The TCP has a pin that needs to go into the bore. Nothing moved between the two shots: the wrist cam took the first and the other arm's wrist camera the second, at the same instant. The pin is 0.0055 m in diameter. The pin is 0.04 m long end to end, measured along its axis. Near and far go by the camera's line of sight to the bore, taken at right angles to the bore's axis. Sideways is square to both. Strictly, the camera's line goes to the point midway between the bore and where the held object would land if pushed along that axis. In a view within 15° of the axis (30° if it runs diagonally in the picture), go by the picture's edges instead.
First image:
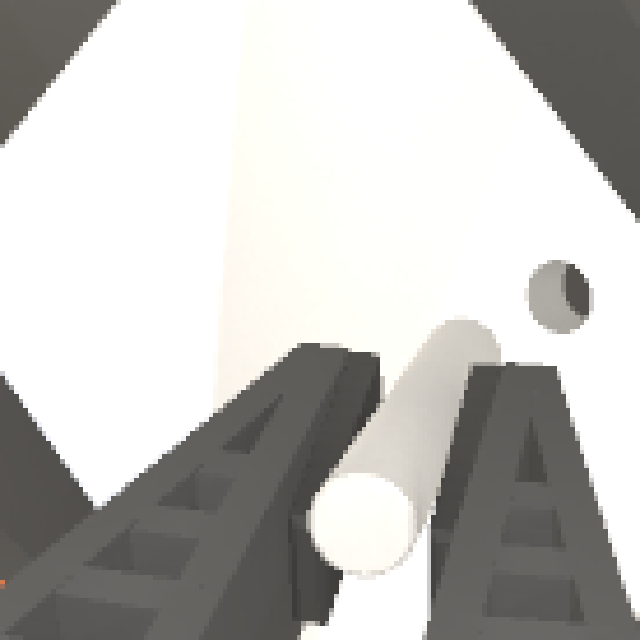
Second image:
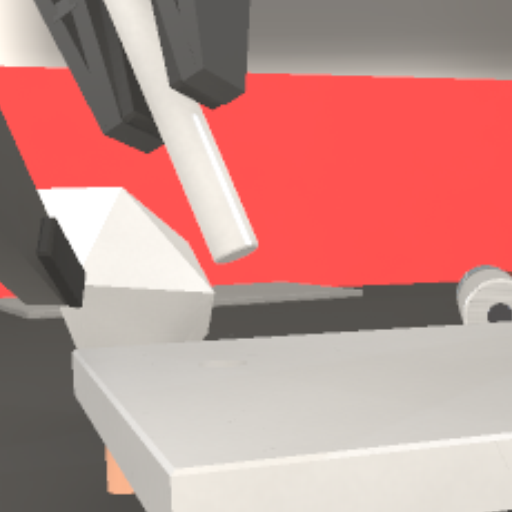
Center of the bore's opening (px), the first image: [559, 297]
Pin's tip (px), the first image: [463, 354]
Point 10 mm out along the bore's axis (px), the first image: [492, 316]
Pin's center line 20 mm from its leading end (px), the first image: [421, 425]
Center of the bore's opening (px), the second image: [222, 363]
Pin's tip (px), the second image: [237, 255]
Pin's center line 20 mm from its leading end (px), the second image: [171, 98]
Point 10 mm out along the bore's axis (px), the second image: [219, 276]
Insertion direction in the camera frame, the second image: [0.02, 0.99, 0.14]
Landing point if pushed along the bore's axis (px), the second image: [241, 360]
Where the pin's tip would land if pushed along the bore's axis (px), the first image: [547, 328]
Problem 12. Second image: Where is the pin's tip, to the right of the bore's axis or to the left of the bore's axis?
Right
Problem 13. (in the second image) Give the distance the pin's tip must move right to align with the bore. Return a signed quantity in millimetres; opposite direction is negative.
-2
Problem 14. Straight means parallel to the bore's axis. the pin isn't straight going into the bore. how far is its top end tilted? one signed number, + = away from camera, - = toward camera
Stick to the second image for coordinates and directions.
+14°
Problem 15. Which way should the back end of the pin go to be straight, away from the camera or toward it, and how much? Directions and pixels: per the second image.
Toward the camera, 14 degrees.
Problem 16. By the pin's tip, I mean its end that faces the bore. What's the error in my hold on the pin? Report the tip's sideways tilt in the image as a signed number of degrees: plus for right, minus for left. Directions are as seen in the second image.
20°
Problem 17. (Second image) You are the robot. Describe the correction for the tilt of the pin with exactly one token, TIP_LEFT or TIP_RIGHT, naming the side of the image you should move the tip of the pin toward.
TIP_LEFT
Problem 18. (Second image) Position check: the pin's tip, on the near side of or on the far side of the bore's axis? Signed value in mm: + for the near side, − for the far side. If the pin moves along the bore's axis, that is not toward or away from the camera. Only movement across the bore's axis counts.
-2
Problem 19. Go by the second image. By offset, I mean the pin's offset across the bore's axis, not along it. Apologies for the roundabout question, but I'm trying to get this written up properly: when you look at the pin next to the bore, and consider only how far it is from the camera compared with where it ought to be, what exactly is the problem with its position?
It's too far from the camera
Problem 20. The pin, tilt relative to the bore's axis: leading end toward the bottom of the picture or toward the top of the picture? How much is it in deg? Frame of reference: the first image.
9° up
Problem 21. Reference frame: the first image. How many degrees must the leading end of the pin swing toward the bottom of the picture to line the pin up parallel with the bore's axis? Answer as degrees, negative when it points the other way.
9
